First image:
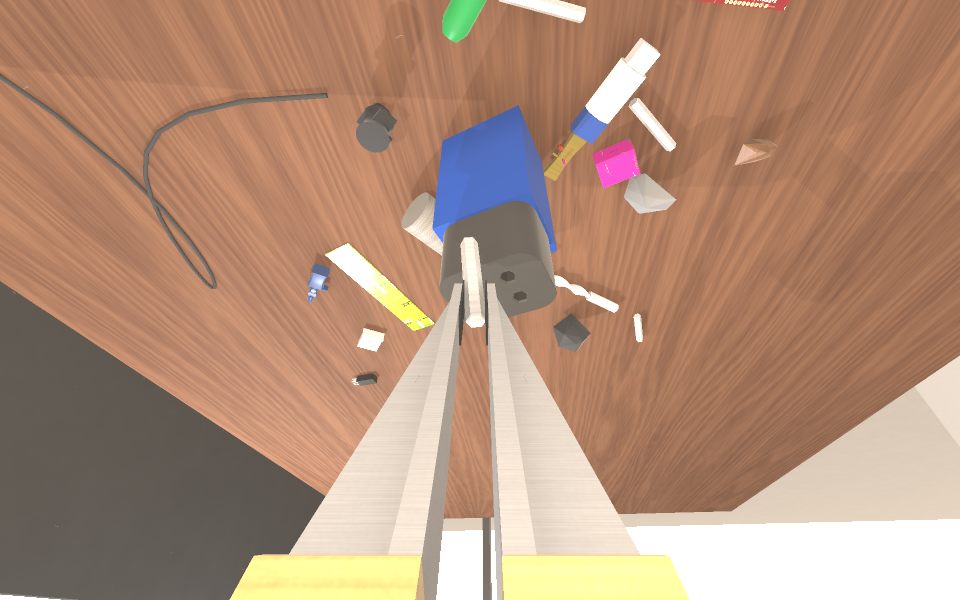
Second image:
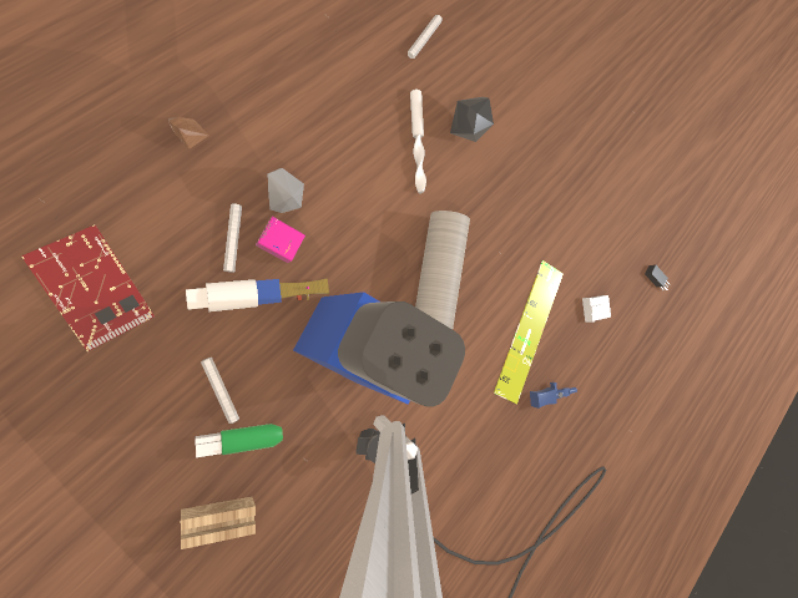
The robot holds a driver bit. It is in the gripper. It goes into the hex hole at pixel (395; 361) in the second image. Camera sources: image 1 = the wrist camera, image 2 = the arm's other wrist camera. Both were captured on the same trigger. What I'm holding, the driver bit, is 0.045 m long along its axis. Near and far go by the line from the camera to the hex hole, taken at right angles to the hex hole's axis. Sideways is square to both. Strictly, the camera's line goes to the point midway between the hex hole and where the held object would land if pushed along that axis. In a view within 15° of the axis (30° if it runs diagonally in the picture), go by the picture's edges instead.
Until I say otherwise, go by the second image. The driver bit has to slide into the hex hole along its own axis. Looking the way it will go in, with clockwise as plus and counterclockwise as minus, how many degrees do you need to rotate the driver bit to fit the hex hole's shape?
-23.4°
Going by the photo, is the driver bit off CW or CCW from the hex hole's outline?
It's off 23.4° CW.
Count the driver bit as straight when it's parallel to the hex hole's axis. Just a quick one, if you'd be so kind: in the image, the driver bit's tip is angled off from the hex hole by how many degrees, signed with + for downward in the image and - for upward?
-4.1°
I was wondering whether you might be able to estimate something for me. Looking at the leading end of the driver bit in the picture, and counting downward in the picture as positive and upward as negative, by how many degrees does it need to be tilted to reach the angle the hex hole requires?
+4.1°
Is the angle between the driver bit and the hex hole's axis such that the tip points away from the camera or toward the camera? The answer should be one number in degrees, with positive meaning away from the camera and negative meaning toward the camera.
7.4
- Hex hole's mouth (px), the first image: (508, 277)
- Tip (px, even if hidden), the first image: (469, 243)
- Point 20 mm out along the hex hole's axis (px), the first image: (510, 312)
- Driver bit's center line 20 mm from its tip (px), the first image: (471, 273)
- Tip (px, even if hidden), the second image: (380, 422)
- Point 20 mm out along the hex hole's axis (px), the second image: (413, 366)
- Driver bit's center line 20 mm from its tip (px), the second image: (391, 433)
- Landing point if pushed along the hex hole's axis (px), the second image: (379, 421)
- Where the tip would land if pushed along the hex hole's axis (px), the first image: (469, 240)
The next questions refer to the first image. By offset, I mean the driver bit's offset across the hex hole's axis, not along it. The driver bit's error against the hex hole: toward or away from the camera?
Toward
